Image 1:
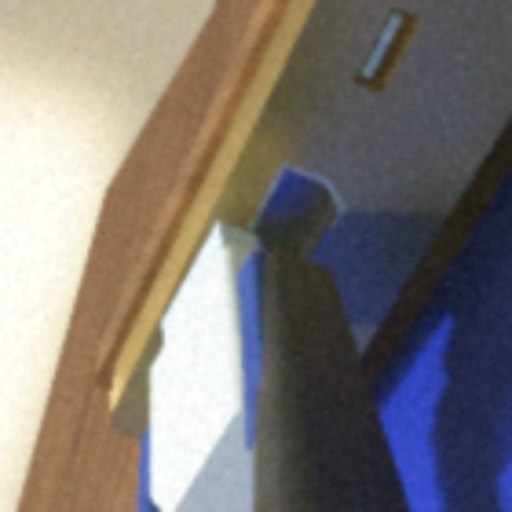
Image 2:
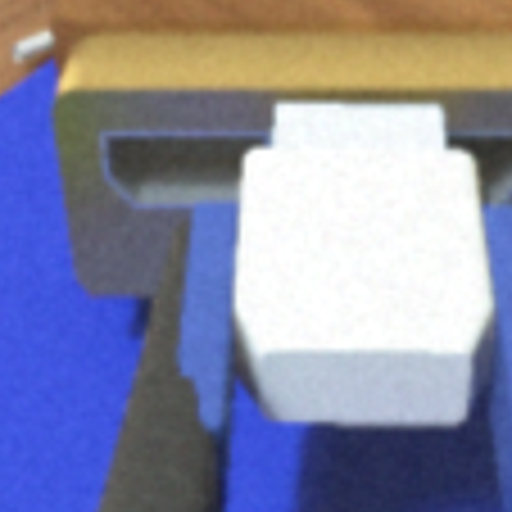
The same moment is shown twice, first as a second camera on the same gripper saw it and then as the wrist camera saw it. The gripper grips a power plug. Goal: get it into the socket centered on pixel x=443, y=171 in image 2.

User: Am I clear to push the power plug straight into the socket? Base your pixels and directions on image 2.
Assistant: No. Tilt the power plug's rear end 3° to the left and 2° toward the viewer, pivoting on its tip. Twist it 3° anticlockwise, as seen from its rear end. Move the power plug 10.8 mm to the right and 6.6 mm away from the viewer. Then push it straight in.
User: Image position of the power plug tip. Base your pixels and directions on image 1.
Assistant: [220, 282]
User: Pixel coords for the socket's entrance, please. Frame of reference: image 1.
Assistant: [289, 232]
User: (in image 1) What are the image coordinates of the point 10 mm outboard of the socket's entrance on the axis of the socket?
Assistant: [291, 271]
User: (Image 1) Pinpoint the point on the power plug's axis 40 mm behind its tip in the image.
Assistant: [236, 462]
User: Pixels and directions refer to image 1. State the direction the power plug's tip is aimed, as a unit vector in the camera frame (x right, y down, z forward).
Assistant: [-0.05, -0.55, 0.83]
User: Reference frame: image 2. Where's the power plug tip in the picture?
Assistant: [356, 138]
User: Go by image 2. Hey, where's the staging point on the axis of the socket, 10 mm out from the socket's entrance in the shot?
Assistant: [444, 217]
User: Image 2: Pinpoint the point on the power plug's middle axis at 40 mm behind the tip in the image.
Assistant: [364, 367]
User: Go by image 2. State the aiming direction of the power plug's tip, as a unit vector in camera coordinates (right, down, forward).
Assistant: [-0.01, -0.57, 0.82]
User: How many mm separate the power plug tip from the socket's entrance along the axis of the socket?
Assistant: 2.8 mm
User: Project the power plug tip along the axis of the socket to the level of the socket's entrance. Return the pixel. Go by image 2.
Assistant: [357, 126]
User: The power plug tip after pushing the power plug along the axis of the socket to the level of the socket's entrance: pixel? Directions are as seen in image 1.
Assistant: [220, 271]
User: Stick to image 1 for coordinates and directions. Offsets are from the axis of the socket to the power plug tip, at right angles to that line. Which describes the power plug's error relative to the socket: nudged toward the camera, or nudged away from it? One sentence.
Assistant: It's nudged away from the camera.
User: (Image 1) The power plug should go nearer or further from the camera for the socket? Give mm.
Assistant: Nearer, 6.9 mm.
